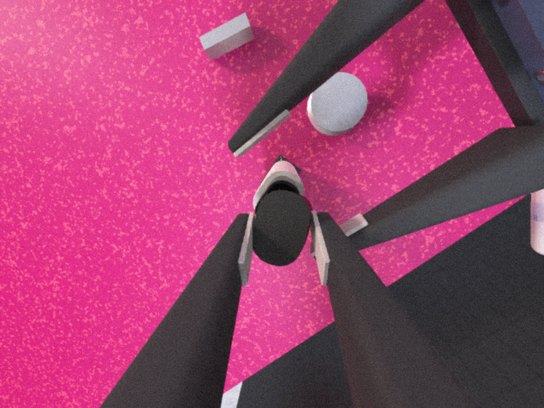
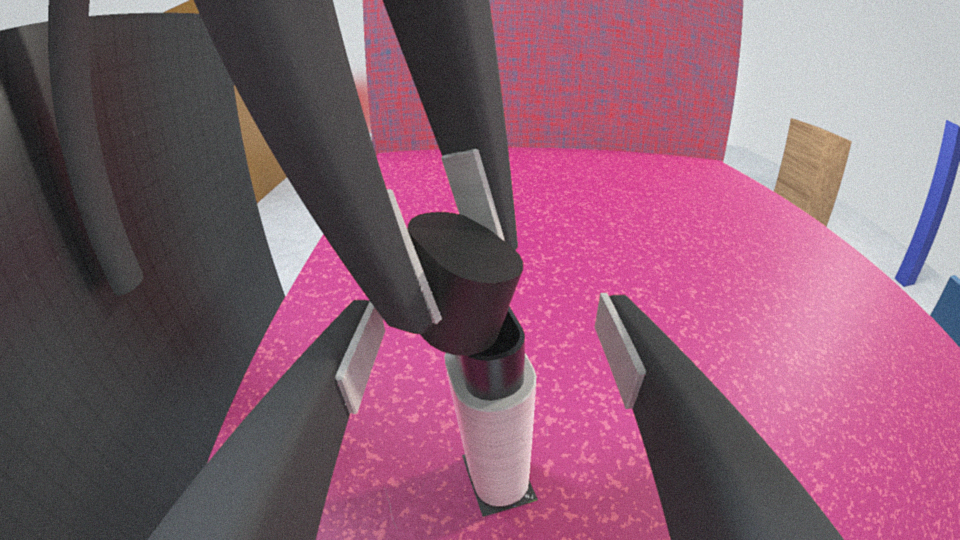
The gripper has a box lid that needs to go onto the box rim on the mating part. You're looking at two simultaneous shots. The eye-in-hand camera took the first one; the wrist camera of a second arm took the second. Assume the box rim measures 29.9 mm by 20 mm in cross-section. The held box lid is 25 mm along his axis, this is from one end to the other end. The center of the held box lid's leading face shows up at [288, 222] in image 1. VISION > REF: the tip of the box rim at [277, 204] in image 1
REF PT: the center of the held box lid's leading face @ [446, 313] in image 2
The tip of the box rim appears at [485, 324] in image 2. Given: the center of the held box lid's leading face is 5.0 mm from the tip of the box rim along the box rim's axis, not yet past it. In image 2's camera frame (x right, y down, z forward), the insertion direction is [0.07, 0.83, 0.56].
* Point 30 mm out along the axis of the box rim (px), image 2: [477, 237]

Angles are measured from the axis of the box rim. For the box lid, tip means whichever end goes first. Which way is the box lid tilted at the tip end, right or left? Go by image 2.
Left

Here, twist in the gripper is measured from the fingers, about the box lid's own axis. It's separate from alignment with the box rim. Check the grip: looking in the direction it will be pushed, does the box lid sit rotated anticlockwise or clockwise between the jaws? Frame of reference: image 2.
It sits rotated clockwise between the jaws.

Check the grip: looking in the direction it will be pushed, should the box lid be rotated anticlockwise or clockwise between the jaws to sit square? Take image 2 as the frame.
It should be rotated anticlockwise between the jaws.
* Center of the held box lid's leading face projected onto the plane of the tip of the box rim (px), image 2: [448, 325]

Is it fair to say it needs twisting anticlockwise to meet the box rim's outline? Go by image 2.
No

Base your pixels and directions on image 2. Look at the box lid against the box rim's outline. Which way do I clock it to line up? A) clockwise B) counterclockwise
A
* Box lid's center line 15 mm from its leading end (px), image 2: [456, 273]

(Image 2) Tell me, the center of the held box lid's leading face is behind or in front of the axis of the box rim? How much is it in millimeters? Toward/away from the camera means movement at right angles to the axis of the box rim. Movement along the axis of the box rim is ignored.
1.5 mm behind

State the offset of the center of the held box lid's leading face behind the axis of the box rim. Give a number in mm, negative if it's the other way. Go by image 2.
1.5
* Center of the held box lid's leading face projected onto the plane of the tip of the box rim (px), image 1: [288, 219]

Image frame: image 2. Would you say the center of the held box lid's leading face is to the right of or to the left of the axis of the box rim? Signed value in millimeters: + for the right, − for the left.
-11.2

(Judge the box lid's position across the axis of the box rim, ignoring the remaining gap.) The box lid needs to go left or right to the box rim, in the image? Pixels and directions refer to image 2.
Right
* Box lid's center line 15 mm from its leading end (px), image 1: [283, 225]
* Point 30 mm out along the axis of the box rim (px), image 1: [275, 223]

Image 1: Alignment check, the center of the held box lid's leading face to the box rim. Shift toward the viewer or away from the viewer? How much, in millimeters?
9.0 mm toward
